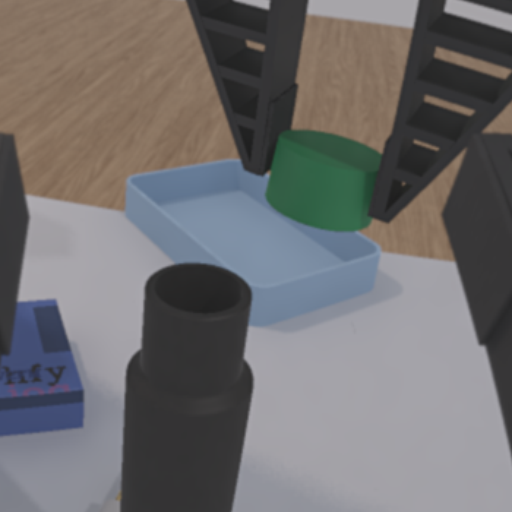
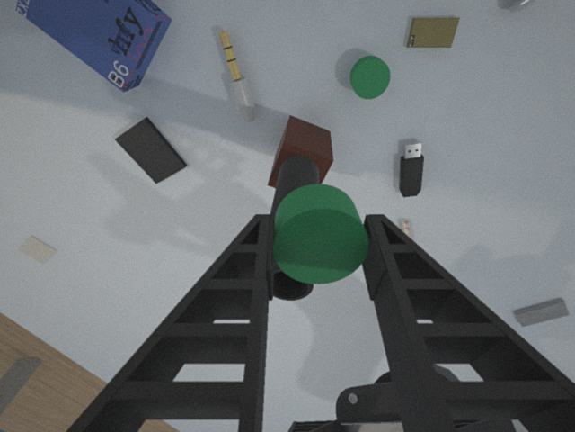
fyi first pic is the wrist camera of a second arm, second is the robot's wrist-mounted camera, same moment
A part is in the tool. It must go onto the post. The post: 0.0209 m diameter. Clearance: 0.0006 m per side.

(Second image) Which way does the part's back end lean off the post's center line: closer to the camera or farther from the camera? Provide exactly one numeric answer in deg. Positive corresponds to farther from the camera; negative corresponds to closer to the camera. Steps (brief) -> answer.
If it were straight, the part would be seen about 38° from end-on
It's seen about 33° from end-on
Its back end leans 38 - 33 = 5° closer to the camera, so its leading end points farther from the camera
Final answer: -5
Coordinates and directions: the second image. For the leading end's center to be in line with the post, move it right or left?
Left
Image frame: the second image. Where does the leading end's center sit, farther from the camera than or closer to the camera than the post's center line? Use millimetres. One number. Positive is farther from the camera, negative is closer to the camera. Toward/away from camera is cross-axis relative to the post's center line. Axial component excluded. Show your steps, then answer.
The second image: leading end at (315, 220), post at (287, 285)
The first image: leading end at (318, 207), post at (198, 288)
Let g be the gap along the axis, d the offset away from the second image's camera, and s the offset to the right in the second image
s ≈ 8.3 mm
In the second image it looks -20.0 mm out along the axis: 0.78 g + 0.63 d - 0.03 s = -20.0
In the first image it looks 20.5 mm out along the axis: 0.85 g - 0.47 d - 0.25 s = 20.5
Solving: g = 5.5 mm, d = -38.1 mm
Final answer: -38.1
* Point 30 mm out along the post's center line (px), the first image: (212, 143)
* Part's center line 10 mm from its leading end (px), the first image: (329, 166)
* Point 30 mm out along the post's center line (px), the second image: (280, 360)
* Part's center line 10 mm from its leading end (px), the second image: (319, 240)
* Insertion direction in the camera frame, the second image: [0.08, -0.60, 0.80]
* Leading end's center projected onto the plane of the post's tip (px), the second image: (315, 210)
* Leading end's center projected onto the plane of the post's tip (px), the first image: (315, 228)
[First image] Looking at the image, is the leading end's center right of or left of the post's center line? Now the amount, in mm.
22.4 mm right
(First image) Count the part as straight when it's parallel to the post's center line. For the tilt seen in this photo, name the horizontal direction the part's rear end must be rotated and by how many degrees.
Left, 6°
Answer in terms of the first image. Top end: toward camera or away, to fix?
toward
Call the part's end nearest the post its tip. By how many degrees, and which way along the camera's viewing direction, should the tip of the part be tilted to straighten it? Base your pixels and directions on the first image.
3° away from the camera
